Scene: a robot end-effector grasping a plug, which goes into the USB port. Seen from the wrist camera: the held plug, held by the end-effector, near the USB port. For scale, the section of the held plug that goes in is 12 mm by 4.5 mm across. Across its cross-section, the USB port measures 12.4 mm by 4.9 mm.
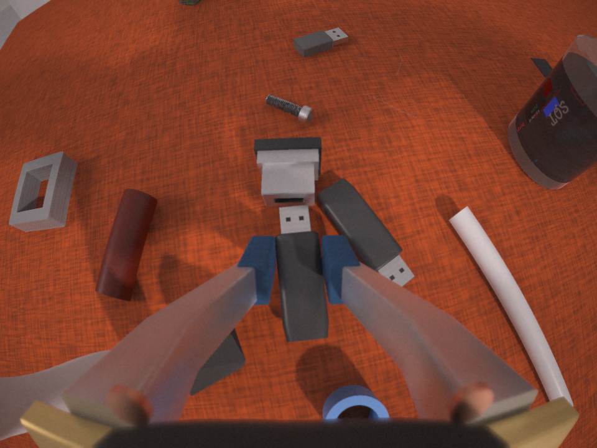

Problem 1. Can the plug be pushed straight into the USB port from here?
No. Tilt the plug's tail end 5° left, pivoting on its tip. Roll it 2° counterclockwise, as seen from its tail end. Move the plug 2 mm left and 3 mm closer to the camera. Then push it straight in.
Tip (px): [293, 207]
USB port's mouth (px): [288, 200]
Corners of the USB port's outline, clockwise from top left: [273, 198], [303, 197], [304, 202], [274, 202]
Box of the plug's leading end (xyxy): [278, 204, 308, 211]
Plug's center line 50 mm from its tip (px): [306, 330]
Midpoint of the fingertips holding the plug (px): [298, 252]
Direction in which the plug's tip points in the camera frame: [-0.10, -0.94, 0.31]
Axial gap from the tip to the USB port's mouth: 2 mm
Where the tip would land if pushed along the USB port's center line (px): [293, 203]
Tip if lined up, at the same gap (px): [288, 205]
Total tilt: 5°
